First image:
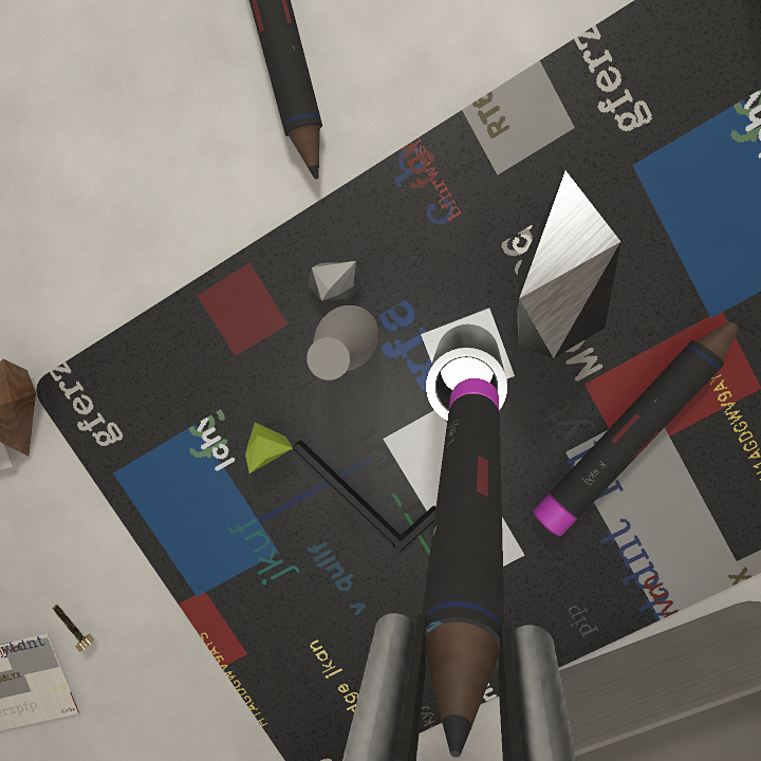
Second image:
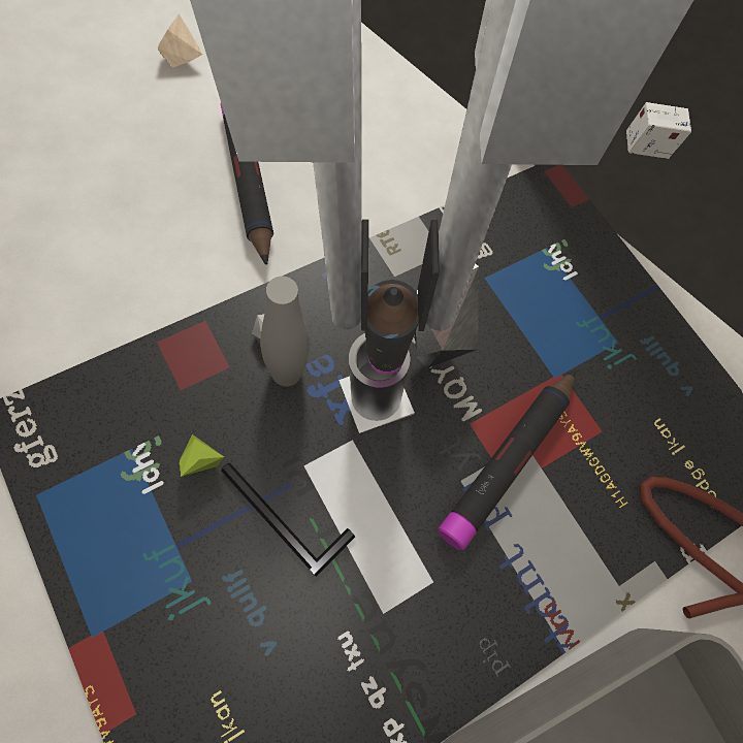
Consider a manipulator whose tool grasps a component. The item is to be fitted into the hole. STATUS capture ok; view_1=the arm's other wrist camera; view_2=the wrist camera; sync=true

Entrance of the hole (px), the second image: (379, 358)
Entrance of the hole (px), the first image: (466, 387)
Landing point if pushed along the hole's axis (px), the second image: (385, 362)
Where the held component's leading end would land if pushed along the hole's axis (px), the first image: (474, 392)
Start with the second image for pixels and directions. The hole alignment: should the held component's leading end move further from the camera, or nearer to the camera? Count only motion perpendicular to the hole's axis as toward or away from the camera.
Further
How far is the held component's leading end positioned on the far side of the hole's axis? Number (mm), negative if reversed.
-1.9
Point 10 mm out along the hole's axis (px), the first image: (466, 393)
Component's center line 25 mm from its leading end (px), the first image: (472, 431)
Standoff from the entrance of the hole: 9.0 mm
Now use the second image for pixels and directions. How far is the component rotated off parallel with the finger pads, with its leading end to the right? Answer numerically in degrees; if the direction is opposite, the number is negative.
1
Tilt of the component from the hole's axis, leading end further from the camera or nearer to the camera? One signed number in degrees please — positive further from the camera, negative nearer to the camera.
13
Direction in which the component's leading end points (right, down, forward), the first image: [0.18, -0.43, 0.89]
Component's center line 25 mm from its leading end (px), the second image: (387, 349)
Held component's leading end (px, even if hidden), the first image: (474, 398)
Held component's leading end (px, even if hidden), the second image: (386, 356)
